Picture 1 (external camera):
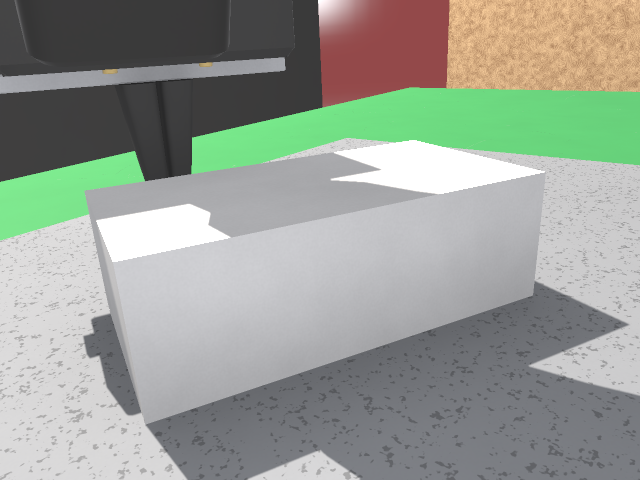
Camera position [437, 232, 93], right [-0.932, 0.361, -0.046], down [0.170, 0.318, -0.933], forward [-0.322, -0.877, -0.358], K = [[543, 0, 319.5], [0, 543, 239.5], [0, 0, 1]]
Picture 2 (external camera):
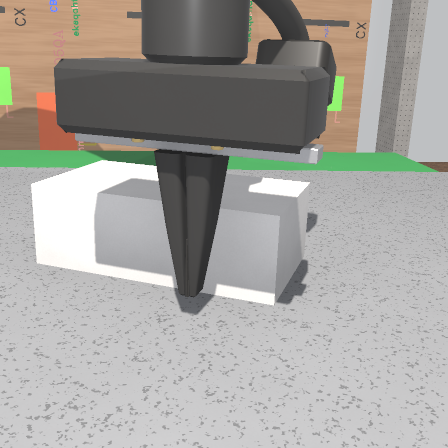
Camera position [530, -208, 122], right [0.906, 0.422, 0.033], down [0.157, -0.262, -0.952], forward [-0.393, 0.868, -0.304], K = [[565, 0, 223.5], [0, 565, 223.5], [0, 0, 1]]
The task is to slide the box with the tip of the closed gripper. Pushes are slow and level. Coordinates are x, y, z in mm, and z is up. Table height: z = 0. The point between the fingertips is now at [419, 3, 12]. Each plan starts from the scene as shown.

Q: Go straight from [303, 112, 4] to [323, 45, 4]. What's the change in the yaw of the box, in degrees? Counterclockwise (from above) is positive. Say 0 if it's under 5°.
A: 35

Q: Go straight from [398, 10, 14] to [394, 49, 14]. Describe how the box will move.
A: It slides, and turns counterclockwise by about 10° (seen from above).

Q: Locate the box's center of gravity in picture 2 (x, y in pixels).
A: [175, 222]

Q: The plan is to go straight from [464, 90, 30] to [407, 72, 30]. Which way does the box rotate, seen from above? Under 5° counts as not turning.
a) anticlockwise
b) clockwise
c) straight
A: c

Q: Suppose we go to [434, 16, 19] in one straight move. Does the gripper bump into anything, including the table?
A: No

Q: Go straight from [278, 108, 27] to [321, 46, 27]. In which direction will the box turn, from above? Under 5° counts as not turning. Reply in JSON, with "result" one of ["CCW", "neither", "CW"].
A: {"result": "CCW"}

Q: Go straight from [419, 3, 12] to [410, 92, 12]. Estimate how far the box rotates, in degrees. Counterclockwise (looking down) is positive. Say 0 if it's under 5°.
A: 45

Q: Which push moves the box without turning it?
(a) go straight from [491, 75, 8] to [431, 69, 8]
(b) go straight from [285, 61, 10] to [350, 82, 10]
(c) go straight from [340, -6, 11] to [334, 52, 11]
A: (a)
